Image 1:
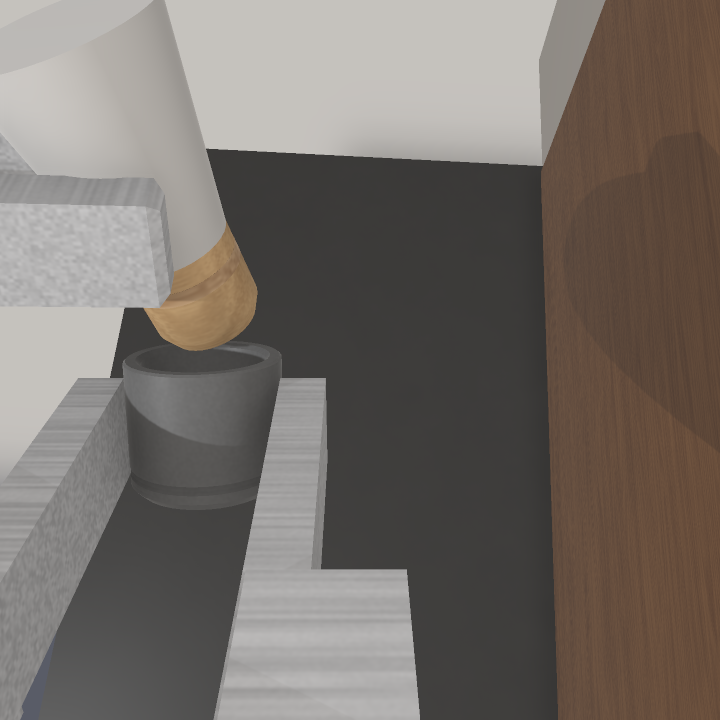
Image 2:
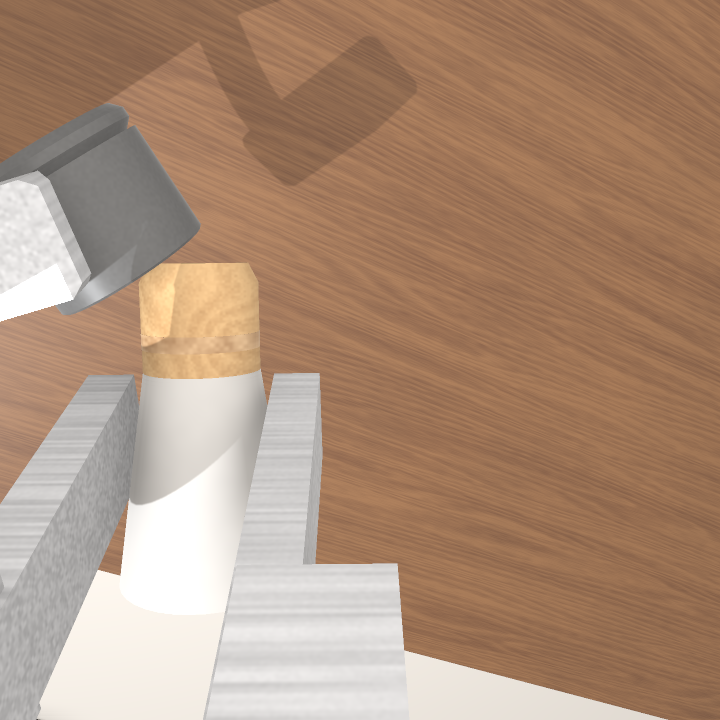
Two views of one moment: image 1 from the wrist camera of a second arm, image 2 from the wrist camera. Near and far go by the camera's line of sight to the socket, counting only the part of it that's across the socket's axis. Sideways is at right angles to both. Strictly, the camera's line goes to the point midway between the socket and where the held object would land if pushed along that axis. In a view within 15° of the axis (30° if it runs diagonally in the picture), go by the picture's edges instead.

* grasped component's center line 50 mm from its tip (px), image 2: (208, 541)
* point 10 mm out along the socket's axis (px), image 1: (201, 300)
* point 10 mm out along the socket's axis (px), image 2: (167, 315)
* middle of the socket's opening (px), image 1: (203, 356)
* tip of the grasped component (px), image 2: (198, 263)
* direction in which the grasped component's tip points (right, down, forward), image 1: [0.27, 0.71, 0.65]
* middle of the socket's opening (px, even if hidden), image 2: (133, 268)
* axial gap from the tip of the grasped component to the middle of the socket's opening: 5 mm
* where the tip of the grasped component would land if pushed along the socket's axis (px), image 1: (214, 344)

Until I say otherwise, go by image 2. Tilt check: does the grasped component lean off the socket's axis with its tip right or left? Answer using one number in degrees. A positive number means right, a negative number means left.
33

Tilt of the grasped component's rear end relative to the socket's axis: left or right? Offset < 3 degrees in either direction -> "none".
left

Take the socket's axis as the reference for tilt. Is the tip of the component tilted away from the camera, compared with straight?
Yes

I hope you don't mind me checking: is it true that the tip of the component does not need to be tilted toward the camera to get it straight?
No
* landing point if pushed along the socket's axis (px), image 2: (182, 239)
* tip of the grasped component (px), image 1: (213, 319)
